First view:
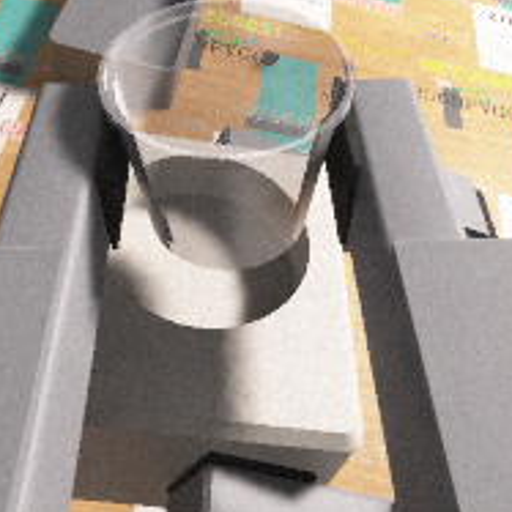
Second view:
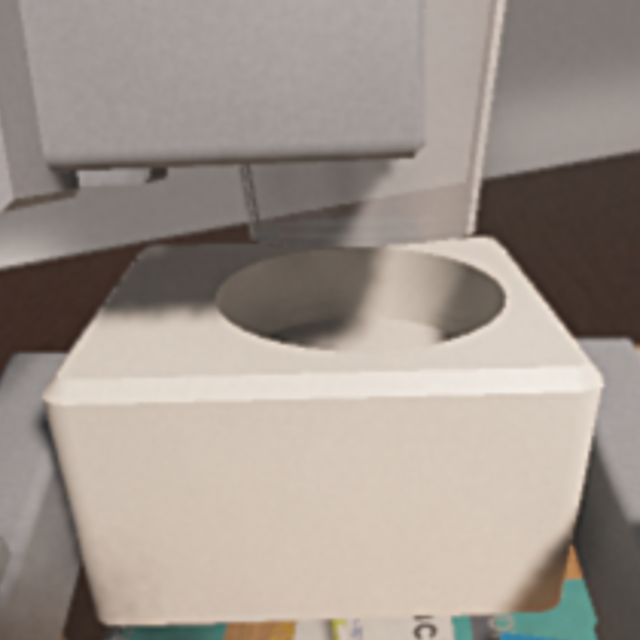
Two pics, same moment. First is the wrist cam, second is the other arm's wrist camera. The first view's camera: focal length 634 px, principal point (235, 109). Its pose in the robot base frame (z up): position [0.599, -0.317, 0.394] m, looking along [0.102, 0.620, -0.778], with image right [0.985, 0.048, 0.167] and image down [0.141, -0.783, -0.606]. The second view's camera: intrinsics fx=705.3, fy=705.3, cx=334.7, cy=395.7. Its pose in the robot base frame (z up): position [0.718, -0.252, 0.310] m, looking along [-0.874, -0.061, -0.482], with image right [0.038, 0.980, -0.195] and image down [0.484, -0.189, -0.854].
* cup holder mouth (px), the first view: (207, 230)
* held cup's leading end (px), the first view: (228, 202)
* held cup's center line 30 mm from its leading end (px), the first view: (226, 94)
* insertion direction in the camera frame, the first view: [-0.17, 0.74, 0.65]
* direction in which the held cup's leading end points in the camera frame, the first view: [0.00, 0.74, 0.67]
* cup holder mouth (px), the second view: (360, 290)
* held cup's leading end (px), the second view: (361, 233)
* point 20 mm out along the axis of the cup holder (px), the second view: (360, 161)
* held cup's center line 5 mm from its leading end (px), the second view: (360, 198)
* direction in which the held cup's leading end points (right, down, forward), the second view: [0.03, 0.95, 0.32]
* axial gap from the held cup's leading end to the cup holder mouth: 10.1 mm
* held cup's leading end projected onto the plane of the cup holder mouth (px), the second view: (361, 296)
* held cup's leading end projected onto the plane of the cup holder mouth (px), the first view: (220, 232)
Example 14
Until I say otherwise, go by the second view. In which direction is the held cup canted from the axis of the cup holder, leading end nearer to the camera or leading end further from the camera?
nearer
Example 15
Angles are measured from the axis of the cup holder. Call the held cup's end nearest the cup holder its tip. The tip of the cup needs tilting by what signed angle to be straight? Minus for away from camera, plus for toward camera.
-10°
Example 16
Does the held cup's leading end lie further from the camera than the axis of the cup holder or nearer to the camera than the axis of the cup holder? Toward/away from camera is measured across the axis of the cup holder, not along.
nearer
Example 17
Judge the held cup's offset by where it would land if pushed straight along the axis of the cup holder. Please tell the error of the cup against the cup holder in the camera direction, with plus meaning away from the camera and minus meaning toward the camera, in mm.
-3.0 mm
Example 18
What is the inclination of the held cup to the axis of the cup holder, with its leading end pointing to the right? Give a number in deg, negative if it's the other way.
+1
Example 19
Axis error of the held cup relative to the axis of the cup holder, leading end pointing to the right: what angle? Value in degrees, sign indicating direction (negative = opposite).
+1
